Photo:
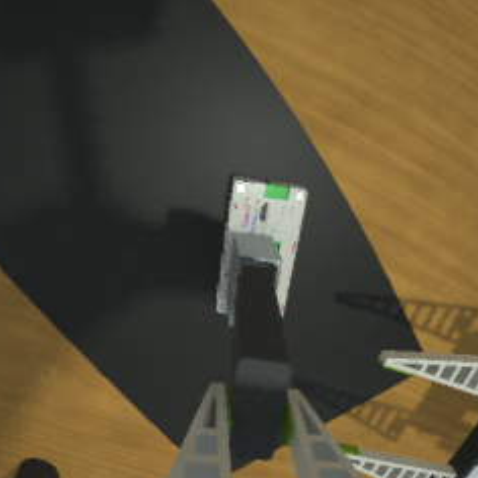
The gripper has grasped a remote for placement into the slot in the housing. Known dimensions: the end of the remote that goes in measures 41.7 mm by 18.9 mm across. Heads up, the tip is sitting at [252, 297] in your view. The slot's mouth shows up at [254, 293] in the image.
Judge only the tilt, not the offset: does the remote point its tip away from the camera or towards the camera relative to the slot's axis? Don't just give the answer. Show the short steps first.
Tip at [252, 297]
50 mm back along its center line: [253, 325]
If it were straight, that would be at [260, 335]
The difference has a component of 10.9 px towards the camera
At about 1.65 px/mm, that's 10.9 / 1.65 = 6.6 mm
Its tail end leans asin(6.6 / 50) = 8° that way, so its tip points away from the camera
Answer: Away
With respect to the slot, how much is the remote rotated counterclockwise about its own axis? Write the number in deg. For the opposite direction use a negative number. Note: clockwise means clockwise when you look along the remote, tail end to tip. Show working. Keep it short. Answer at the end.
Across its tip, its midline runs from [238, 295] to [266, 299]
Matched to the slot, that would run from [238, 295] to [266, 299]
So it's rolled about 0°
Answer: 0
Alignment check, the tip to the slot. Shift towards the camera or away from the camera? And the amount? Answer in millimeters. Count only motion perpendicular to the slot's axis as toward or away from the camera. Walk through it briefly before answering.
Tip at [252, 297], slot at [254, 293]
Gap along the axis ≈ 8.9 mm
Pushed straight in, it lands at [251, 292]
Its miss has a component of 2.4 px towards the camera
Scale that way ≈ 1.4 px/mm
Offset = 2.4 / 1.4 = 1.7 mm
Answer: Away, 1.7 mm
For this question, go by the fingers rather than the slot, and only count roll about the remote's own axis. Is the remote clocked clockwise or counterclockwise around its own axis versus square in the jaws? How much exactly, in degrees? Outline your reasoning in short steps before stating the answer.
Across its tip, its midline runs from [238, 295] to [266, 299]
Square in the fingers, that would run from [238, 296] to [266, 299]
So it's rolled about 0°
Answer: 0 degrees
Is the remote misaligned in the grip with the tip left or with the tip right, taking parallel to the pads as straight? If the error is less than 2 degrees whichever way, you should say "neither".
Right
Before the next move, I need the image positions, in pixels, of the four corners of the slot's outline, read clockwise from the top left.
[242, 258], [278, 263], [266, 326], [232, 323]
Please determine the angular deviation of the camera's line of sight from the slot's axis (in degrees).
24 degrees
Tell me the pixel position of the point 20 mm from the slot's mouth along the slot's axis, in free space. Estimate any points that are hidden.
[258, 306]
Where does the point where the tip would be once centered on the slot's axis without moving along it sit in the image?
[256, 299]
